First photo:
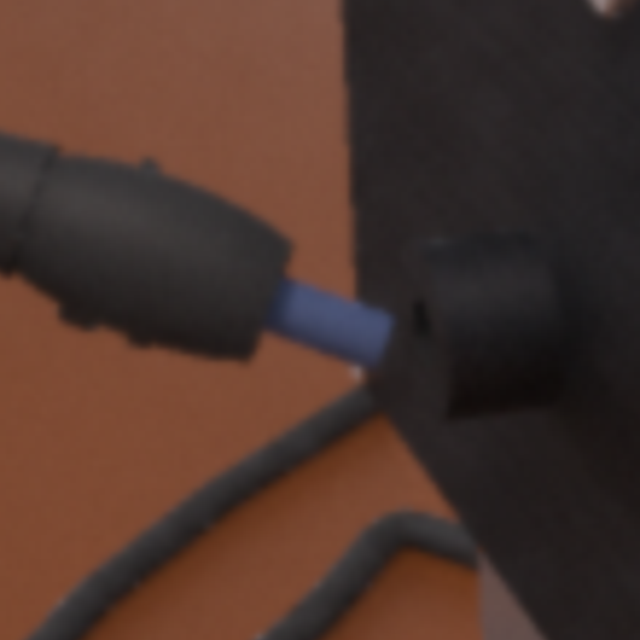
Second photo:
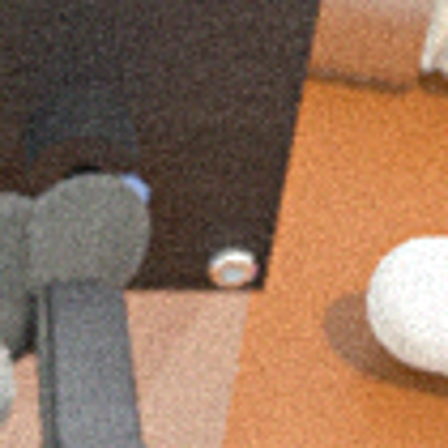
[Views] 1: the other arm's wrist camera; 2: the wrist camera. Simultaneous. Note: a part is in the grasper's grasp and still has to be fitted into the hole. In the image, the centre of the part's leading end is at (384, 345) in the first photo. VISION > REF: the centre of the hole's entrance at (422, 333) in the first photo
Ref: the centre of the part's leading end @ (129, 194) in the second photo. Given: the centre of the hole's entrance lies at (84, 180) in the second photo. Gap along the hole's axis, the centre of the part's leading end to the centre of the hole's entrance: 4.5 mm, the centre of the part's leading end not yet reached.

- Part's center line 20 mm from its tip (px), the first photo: (137, 251)
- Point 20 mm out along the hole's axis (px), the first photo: (170, 368)
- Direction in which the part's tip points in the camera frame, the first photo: [0.92, 0.34, -0.18]
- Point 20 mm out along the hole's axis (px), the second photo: (96, 297)
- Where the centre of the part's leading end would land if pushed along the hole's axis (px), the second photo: (126, 170)
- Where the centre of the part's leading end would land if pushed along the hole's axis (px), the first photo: (441, 337)
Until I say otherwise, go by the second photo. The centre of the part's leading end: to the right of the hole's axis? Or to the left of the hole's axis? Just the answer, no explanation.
Right
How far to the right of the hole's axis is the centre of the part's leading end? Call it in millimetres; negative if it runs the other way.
5.2
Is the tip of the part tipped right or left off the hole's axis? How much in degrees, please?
Right, 19°
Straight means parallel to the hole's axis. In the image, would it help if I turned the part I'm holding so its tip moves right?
No
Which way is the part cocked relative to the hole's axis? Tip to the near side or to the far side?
Far side
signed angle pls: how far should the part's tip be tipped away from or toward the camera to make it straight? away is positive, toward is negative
-26°
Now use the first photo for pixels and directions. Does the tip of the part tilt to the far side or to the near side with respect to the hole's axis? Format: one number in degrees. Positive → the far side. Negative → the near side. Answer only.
-14
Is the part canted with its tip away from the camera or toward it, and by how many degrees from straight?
Tip toward the camera, 14°
